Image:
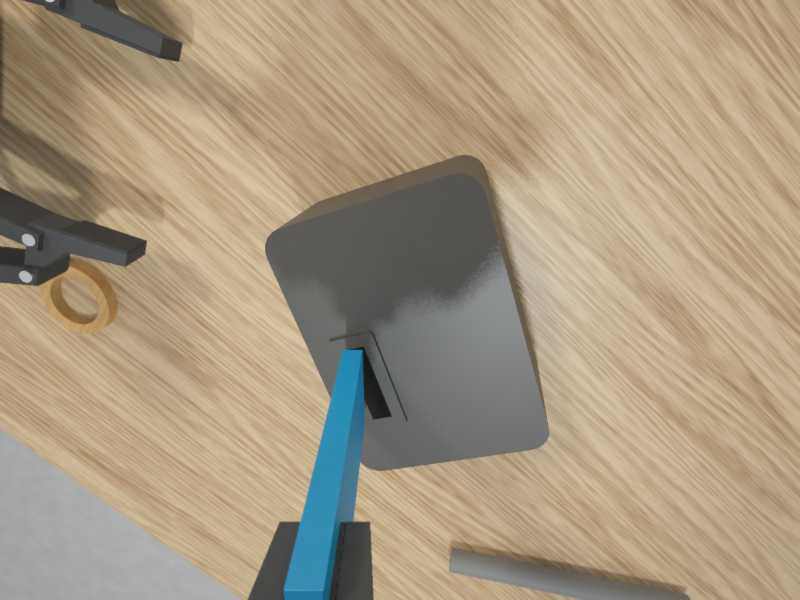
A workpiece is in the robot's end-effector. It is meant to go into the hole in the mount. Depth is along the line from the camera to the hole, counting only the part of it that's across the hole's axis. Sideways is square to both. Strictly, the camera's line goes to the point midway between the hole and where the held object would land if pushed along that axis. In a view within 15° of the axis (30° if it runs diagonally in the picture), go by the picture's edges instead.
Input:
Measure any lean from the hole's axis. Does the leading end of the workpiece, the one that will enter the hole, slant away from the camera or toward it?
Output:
away
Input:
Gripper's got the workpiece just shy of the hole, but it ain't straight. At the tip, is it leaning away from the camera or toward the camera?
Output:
Away
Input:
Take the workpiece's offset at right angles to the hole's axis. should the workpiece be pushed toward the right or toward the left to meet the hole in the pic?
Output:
toward the right
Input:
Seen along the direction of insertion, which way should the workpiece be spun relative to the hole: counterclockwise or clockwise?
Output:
It should be spun counterclockwise.
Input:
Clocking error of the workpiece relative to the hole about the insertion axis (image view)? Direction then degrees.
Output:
CW 19 deg
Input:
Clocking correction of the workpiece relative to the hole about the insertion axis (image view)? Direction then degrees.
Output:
CCW 19 deg
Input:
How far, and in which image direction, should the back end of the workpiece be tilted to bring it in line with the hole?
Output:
8° to the left
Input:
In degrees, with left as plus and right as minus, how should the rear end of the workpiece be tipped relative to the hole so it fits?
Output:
+8°
